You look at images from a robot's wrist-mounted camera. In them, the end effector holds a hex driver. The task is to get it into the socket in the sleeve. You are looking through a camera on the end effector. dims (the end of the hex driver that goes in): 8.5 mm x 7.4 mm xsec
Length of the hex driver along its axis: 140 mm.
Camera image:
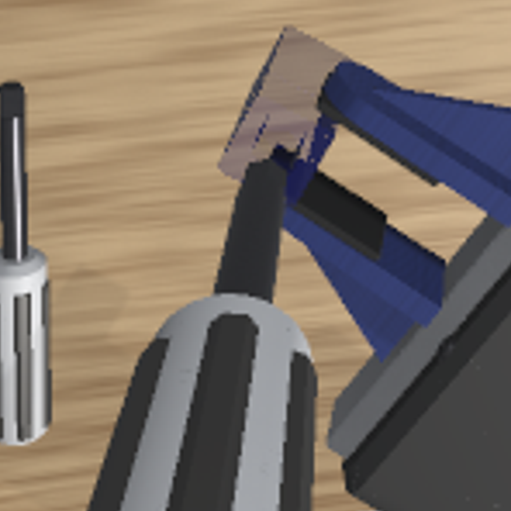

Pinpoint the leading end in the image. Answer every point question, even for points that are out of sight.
(264, 177)

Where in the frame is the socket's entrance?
(276, 152)

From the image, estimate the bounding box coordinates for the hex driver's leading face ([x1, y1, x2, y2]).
[245, 160, 283, 195]

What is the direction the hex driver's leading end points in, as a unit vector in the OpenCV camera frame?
[-0.10, -0.26, 0.96]

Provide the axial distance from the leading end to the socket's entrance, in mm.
6.8 mm

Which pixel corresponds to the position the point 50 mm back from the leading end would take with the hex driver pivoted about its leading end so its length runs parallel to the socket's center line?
(212, 335)

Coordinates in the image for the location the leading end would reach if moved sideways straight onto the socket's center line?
(270, 167)

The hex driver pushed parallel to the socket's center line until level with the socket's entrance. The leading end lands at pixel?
(270, 162)

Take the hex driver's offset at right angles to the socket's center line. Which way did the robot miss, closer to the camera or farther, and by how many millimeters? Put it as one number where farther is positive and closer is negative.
+2.3 mm

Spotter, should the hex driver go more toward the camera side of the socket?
Yes

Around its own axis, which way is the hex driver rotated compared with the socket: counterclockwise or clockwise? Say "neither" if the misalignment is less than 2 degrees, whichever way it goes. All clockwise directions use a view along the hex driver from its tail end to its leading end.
counterclockwise

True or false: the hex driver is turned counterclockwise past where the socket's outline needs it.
True

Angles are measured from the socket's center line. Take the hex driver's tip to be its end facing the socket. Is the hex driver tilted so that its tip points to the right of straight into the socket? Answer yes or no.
no

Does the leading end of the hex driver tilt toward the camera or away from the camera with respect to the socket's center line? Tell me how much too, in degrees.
away, 6 degrees
